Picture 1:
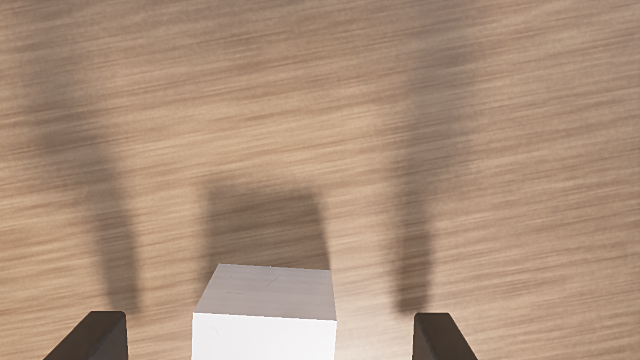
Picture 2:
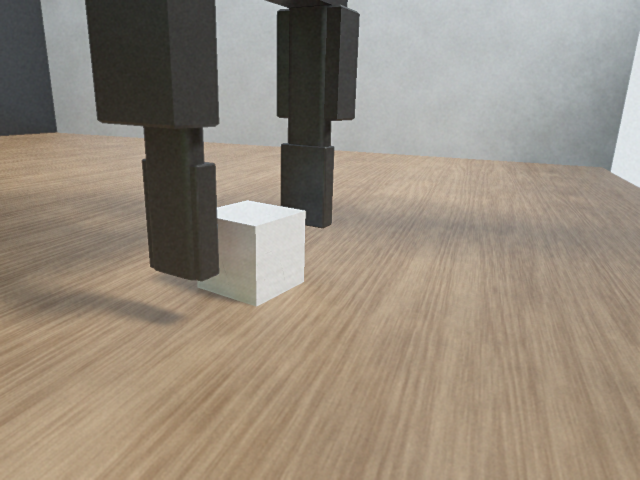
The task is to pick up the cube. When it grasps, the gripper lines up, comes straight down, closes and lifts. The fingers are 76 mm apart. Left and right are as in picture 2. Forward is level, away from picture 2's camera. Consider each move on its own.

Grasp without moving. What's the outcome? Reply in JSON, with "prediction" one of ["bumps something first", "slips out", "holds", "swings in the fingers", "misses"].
{"prediction": "holds"}

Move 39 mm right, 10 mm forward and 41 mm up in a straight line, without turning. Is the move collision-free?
Yes.

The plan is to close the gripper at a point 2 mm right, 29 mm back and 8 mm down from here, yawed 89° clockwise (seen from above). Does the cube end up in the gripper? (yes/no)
no

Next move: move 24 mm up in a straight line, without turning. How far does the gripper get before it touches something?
All the way

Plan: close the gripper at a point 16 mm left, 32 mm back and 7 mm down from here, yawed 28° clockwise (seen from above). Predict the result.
A finger hits the cube on the way in.

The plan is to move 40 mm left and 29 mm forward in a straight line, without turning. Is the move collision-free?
Yes.

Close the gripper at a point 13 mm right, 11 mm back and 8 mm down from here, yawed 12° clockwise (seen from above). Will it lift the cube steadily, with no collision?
Yes

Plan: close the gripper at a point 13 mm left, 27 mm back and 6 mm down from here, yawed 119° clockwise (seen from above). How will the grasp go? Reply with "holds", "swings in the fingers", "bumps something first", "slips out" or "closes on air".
slips out

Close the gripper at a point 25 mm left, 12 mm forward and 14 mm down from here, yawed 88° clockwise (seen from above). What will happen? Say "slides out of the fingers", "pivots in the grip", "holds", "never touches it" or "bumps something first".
bumps something first

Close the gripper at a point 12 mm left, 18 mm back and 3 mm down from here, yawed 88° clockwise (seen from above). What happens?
It's held firmly, and lifts cleanly.

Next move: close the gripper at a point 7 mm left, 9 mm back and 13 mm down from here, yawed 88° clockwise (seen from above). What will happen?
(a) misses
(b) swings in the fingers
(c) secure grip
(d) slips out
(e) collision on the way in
c

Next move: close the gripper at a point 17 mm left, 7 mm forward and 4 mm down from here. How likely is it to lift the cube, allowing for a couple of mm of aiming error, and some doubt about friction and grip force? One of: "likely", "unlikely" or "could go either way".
likely

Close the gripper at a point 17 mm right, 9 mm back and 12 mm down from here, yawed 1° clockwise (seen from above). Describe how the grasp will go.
It's held firmly, and lifts cleanly.
